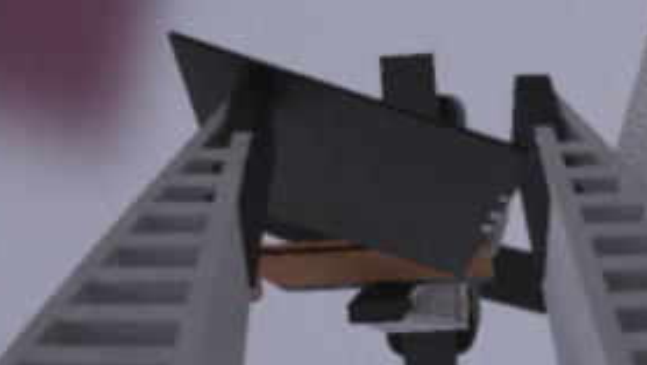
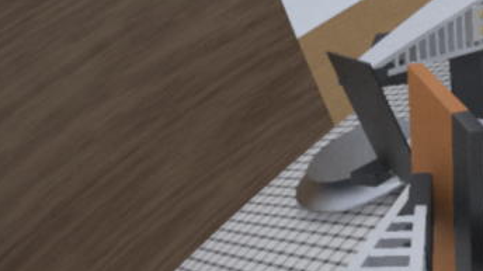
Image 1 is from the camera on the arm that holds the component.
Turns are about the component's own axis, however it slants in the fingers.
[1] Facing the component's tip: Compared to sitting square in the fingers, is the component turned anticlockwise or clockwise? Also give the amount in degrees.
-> 18.9° anticlockwise
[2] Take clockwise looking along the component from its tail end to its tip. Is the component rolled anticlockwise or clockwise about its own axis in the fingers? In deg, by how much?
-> 18.9° clockwise
